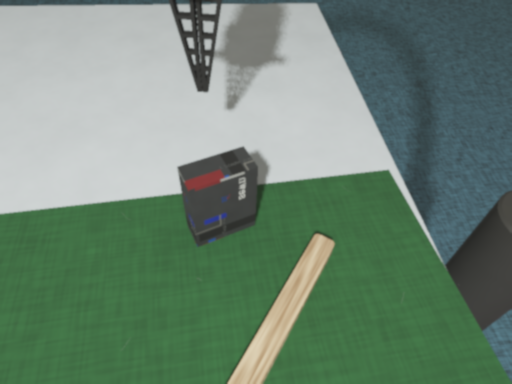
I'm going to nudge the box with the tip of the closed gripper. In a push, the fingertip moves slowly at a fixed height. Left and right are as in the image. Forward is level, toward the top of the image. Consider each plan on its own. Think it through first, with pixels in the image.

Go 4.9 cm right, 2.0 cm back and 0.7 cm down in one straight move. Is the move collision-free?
Path of the gripper's tip: (203, 90) to (252, 110)
Height above the table: 11.0 cm to 10.3 cm
Nothing is in the way.
Answer: Yes

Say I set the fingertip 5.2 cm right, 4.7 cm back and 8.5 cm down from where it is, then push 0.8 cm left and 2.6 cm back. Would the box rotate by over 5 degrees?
Center of mass: (219, 198)
Path: (253, 185) to (245, 204)
Looking along the push, its line passes 2.1 cm left of the center of mass.
Pushing on the left turns it clockwise.
Answer: Yes
